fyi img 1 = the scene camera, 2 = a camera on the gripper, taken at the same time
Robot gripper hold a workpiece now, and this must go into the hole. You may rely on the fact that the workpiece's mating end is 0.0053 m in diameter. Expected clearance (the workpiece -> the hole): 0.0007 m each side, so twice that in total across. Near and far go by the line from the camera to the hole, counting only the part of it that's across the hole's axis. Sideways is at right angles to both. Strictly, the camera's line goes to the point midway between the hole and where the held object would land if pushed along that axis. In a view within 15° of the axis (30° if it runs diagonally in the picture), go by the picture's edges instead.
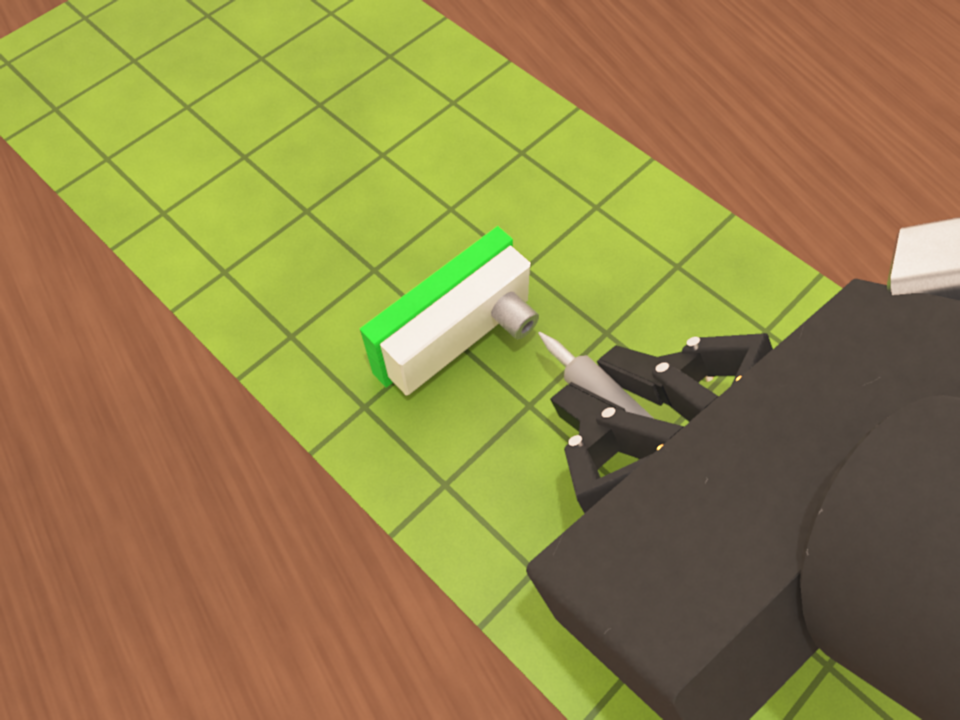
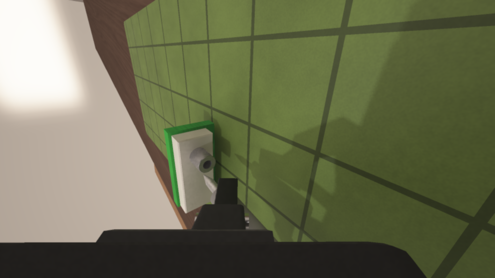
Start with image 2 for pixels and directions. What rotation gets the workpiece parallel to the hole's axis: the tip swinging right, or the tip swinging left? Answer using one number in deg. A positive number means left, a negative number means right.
2
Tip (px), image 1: (539, 332)
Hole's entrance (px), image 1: (527, 326)
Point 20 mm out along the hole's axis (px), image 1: (563, 359)
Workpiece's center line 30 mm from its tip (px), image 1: (593, 384)
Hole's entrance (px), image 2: (207, 164)
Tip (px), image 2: (204, 175)
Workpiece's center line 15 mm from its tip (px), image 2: (215, 189)
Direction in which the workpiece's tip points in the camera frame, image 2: [-0.61, -0.42, 0.68]
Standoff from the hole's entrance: 7.6 mm
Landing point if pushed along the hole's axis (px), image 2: (198, 169)
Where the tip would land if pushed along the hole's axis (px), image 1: (525, 320)

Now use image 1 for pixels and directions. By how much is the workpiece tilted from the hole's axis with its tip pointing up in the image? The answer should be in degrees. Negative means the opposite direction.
1
